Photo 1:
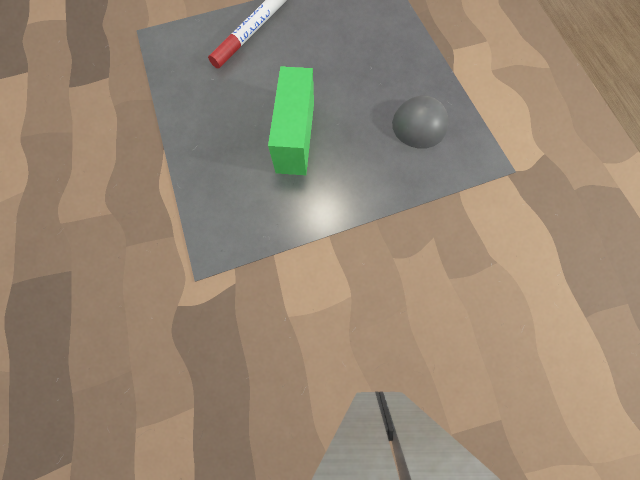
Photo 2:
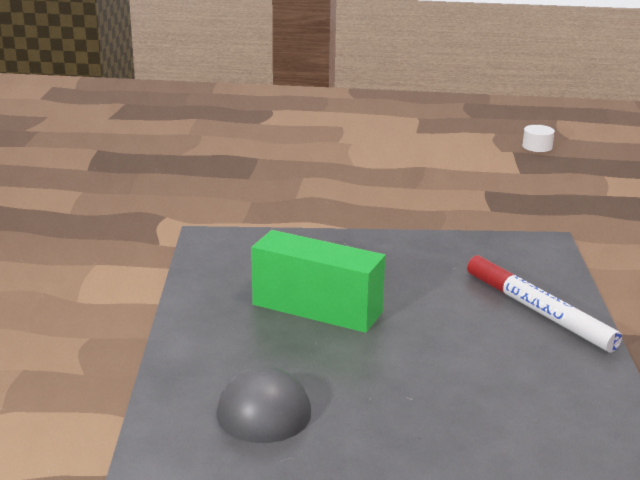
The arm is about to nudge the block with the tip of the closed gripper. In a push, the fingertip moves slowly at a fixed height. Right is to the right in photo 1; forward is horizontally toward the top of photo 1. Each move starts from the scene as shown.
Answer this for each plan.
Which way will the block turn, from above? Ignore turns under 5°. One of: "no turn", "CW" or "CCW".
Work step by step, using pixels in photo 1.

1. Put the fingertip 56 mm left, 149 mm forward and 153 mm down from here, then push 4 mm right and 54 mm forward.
Center of mass: [293, 122]
Path: [285, 202] to [291, 153]
The line of the push goes through the center of mass.
That leaves almost no lever to turn it.
Answer: no turn

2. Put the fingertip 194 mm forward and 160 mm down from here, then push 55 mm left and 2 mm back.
Center of mass: [293, 122]
Path: [341, 165] to [289, 166]
Looking along the push, its line passes 40 mm left of the center of mass.
Pushing on the left turns it clockwise.
Answer: CW

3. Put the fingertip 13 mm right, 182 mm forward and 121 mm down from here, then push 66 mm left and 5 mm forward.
Center of mass: [293, 122]
Path: [358, 153] to [286, 148]
Looking along the push, its line passes 45 mm left of the center of mass.
Pushing on the left turns it clockwise.
Answer: CW
